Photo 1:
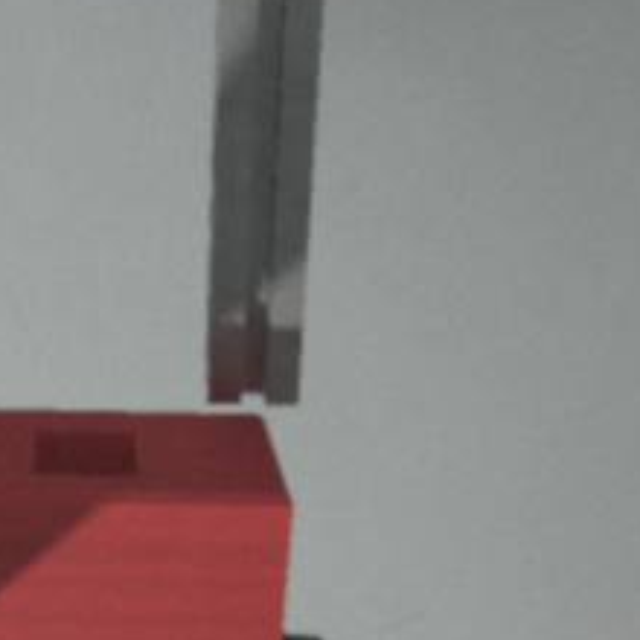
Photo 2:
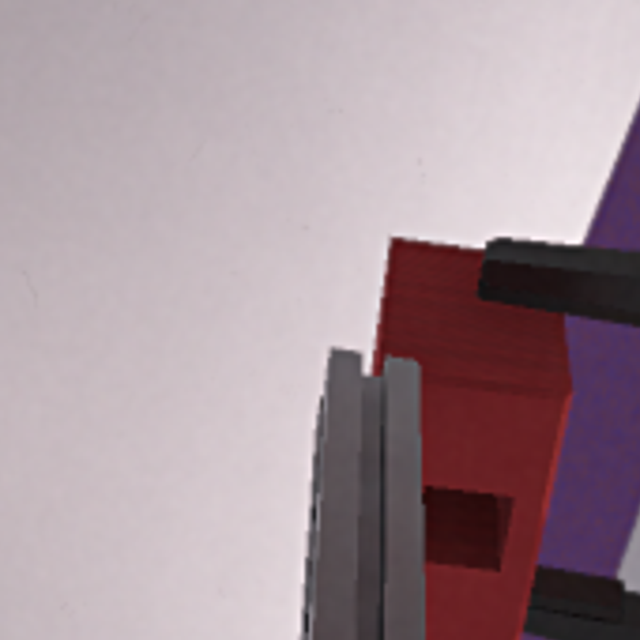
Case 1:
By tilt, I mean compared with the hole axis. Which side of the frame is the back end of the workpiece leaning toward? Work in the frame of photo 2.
Right
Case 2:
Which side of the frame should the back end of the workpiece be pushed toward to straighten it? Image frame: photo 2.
Left
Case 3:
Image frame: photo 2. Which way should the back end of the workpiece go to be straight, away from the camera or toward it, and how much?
Toward the camera, 1.8 degrees.
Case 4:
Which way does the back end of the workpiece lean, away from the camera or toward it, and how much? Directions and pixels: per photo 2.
Away from the camera, 1.8 degrees.
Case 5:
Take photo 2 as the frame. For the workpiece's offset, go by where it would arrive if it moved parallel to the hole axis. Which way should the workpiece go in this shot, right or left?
It should go right.
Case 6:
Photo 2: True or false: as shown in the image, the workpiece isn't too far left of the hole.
False
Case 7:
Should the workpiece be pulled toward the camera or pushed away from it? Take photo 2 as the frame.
pushed
